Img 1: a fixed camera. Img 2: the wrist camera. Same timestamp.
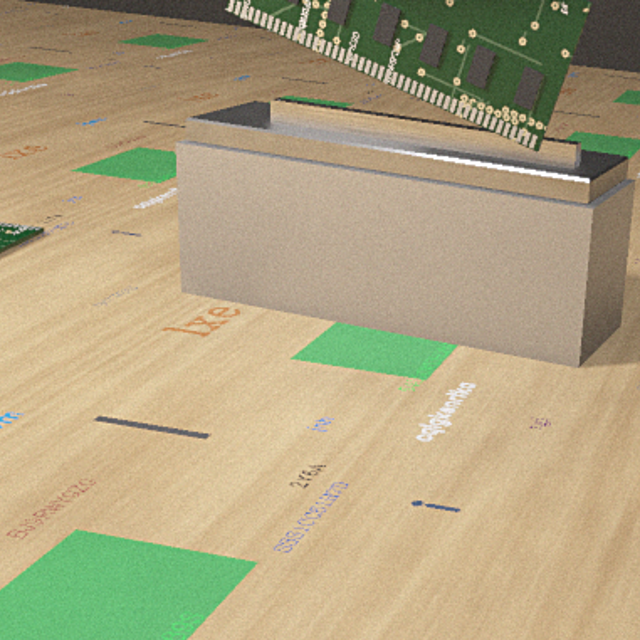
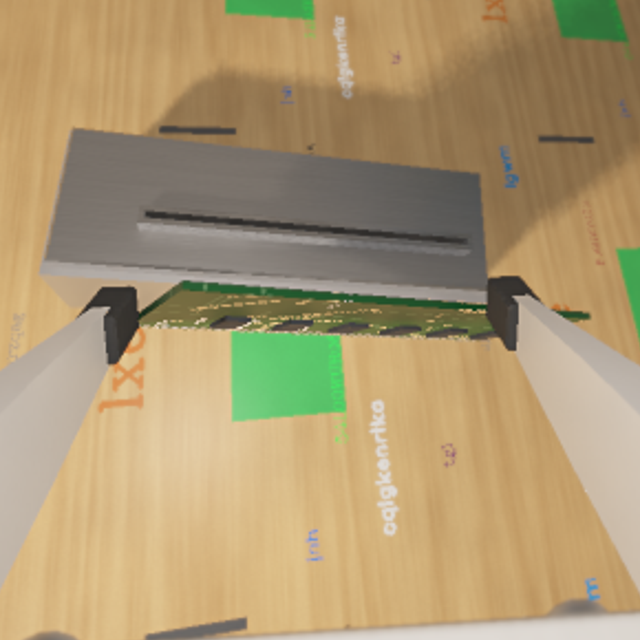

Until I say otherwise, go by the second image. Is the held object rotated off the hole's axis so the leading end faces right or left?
left
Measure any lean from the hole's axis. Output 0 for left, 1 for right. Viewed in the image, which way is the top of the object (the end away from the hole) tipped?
1
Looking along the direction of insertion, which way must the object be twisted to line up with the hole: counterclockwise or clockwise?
clockwise
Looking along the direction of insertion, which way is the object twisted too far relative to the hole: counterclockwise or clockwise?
counterclockwise
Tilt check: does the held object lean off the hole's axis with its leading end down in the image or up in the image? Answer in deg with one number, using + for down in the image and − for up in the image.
0
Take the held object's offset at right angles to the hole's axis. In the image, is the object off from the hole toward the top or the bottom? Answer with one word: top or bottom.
bottom
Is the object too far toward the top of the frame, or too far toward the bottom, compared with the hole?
Too far toward the bottom
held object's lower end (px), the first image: (381, 80)
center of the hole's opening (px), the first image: (422, 120)
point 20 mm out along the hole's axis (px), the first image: (424, 51)
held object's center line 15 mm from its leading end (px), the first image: (396, 27)
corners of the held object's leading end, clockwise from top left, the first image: (233, 14), (236, 14), (530, 147), (529, 148)
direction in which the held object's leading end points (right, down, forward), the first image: [-0.35, 0.82, 0.45]
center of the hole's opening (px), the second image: (315, 228)
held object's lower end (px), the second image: (327, 332)
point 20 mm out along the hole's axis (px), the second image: (328, 205)
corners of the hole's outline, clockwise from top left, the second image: (152, 211), (461, 238), (462, 244), (151, 218)
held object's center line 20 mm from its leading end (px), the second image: (368, 319)
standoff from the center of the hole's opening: 0.0155 m
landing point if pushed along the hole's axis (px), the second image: (316, 340)
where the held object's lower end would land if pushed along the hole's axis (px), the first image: (379, 137)
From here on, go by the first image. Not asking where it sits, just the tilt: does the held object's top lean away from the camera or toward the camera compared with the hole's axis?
toward
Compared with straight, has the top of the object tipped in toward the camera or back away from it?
It has tipped 7 degrees in toward the camera.
